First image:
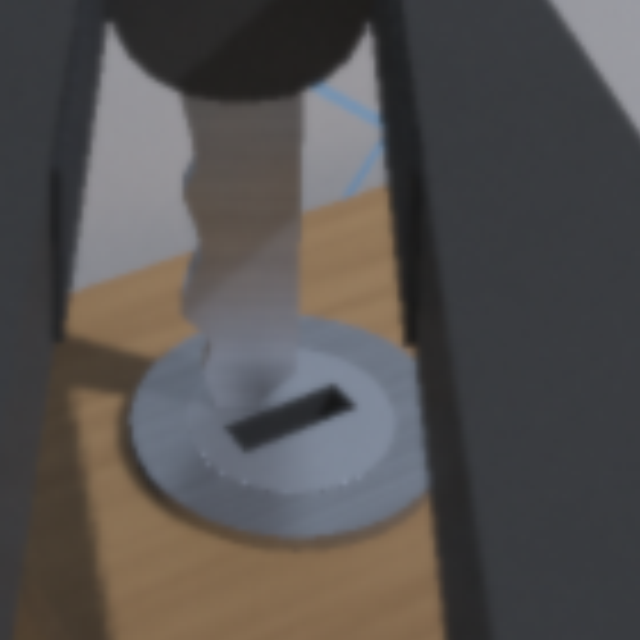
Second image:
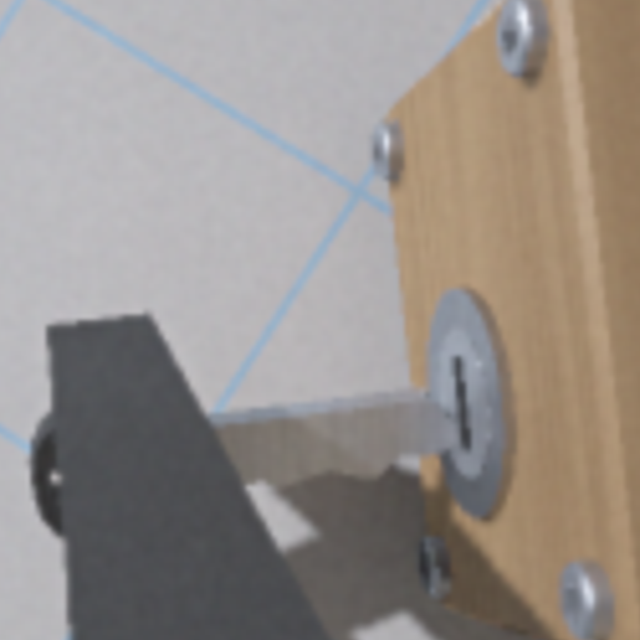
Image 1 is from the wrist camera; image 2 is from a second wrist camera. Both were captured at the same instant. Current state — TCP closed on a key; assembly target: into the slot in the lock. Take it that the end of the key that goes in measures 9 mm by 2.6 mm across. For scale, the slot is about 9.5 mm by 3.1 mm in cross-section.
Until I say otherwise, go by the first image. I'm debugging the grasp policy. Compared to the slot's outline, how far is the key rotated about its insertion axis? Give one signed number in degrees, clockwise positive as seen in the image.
31°
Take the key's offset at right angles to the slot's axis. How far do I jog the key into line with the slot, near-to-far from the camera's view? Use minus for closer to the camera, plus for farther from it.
-2.0 mm
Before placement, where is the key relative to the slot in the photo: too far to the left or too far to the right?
It's too far to the left.
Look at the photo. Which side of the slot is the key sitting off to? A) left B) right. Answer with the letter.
A
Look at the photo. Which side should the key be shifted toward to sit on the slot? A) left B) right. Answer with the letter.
B
